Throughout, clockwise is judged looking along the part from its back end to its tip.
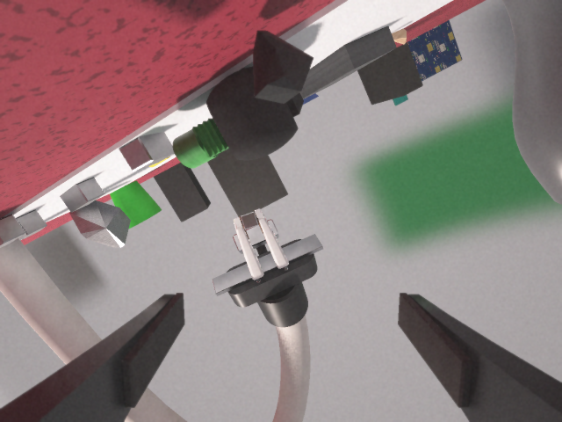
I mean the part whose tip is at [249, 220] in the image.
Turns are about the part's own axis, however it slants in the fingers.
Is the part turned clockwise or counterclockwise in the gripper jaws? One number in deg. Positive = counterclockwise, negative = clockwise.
4
